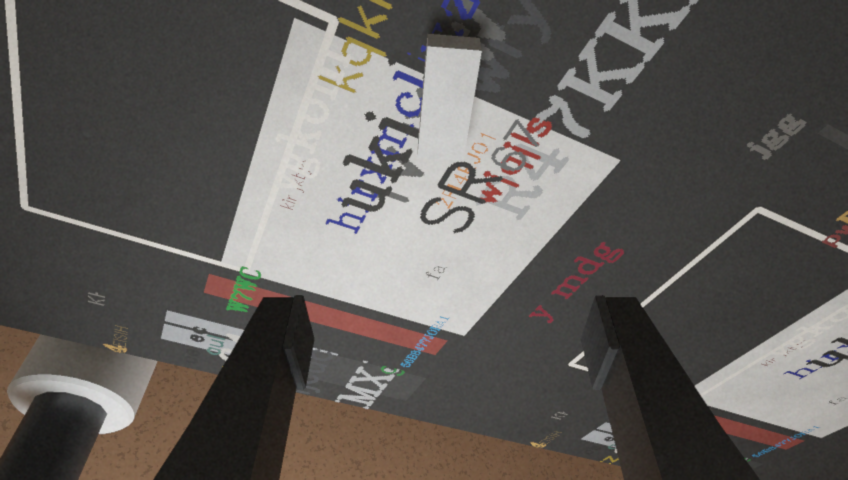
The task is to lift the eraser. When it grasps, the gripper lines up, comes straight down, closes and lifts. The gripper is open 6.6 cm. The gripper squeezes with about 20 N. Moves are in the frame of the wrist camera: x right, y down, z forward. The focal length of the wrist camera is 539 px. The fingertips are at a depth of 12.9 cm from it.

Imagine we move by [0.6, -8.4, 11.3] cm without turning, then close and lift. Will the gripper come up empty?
No.
